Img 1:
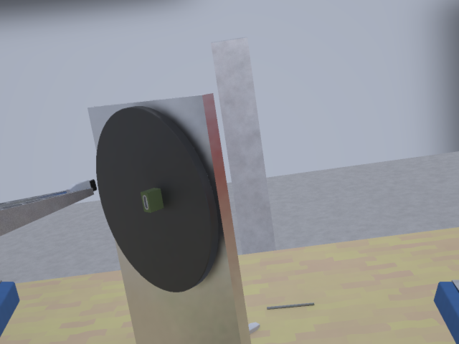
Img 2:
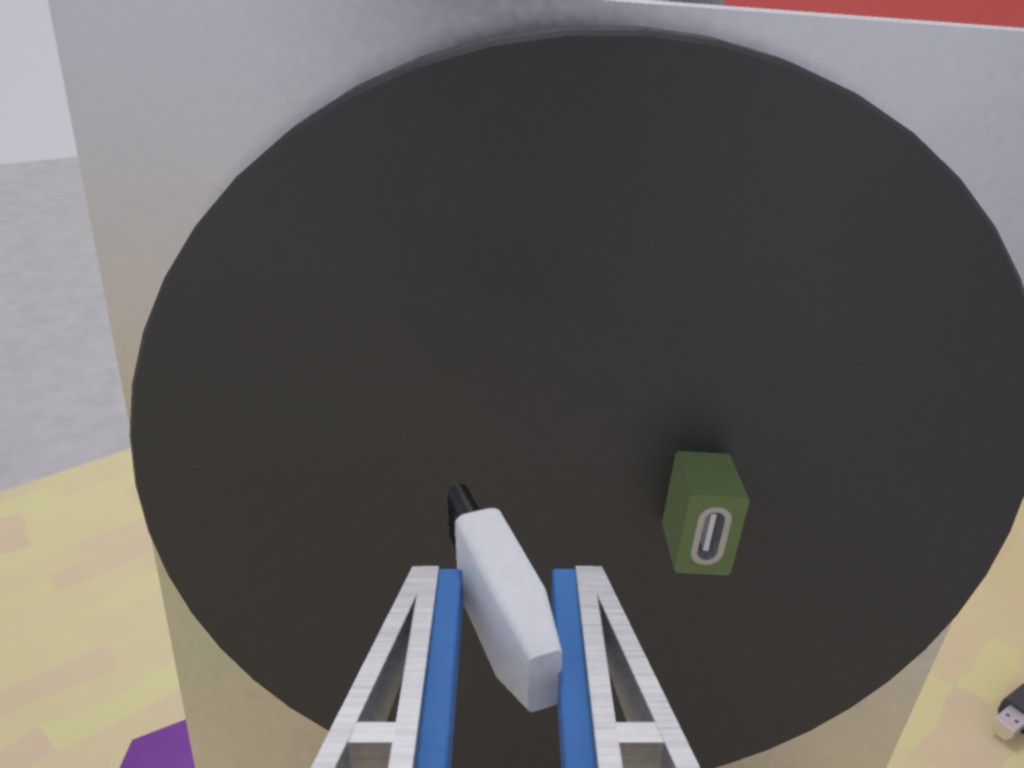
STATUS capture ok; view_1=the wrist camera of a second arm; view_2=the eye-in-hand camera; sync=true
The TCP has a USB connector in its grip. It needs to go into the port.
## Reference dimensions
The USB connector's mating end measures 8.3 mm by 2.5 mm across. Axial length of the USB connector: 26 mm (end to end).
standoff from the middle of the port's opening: 16 mm
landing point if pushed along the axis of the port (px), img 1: (114, 179)
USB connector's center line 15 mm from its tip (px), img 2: (502, 599)
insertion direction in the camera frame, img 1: [0.71, -0.24, 0.66]
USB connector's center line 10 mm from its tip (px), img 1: (85, 188)
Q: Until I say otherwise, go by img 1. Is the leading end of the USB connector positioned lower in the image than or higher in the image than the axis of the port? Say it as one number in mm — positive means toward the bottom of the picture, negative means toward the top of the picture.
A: -23
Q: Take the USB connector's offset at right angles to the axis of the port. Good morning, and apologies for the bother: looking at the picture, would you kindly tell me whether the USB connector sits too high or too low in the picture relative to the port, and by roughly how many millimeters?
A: Too high, by 23 mm
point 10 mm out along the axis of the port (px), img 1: (133, 206)
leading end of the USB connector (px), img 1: (94, 184)
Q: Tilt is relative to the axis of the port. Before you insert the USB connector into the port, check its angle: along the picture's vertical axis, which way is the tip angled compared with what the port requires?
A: Up
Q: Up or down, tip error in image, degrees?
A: Up 4.1°
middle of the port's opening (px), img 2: (710, 536)
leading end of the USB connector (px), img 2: (457, 511)
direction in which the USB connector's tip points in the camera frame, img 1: [0.42, -0.23, 0.88]
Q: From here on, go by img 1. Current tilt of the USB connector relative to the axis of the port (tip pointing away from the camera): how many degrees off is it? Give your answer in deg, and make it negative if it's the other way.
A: 20.5
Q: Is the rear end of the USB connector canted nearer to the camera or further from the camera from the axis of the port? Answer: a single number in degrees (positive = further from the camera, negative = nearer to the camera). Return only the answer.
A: -20.5
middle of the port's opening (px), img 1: (145, 202)
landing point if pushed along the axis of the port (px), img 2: (465, 436)
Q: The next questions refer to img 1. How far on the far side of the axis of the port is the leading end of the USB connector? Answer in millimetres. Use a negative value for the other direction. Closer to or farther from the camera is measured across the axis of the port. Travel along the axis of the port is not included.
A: 31
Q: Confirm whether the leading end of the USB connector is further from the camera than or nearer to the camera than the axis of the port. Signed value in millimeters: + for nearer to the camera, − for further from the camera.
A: -31
